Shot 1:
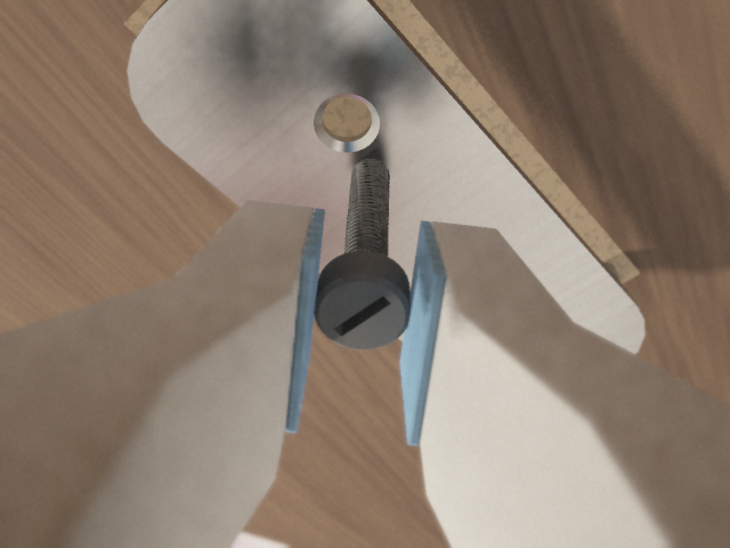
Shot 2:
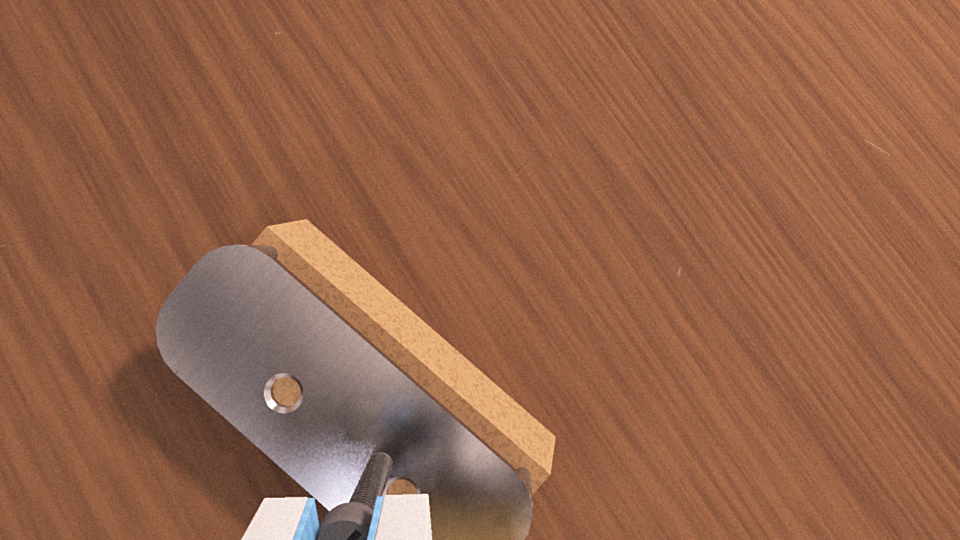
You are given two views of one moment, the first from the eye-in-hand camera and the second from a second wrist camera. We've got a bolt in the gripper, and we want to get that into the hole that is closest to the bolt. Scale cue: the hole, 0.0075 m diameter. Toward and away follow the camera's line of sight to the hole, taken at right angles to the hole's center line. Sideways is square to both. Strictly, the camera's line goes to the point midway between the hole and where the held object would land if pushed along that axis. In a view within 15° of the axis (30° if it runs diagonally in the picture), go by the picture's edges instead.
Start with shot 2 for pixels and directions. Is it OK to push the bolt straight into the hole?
Not yet. Swing the bolt's back end 5 degrees to the left and 2 degrees toward the viewer, pivoting on its tip. Shift the bolt 8 mm to the right and 5 mm away from the viewer. Then guide it straight in.
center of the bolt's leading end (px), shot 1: [370, 174]
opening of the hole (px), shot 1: [346, 123]
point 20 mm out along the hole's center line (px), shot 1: [344, 201]
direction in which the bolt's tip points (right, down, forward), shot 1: [0.04, -0.58, 0.81]
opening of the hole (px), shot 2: [400, 496]
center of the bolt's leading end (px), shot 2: [380, 463]
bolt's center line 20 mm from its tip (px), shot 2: [362, 505]
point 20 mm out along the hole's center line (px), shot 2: [381, 537]
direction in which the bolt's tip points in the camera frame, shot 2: [0.00, -0.10, 1.00]
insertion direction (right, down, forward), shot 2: [0.05, -0.02, 1.00]
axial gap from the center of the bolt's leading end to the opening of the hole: 0 mm
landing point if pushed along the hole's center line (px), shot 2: [381, 463]
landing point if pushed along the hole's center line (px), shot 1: [370, 173]
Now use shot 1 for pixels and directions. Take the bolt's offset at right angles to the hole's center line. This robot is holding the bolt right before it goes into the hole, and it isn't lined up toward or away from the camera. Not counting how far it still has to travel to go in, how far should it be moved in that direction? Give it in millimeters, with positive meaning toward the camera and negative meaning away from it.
+9 mm
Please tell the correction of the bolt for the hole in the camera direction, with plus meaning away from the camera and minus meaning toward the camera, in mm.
-9 mm
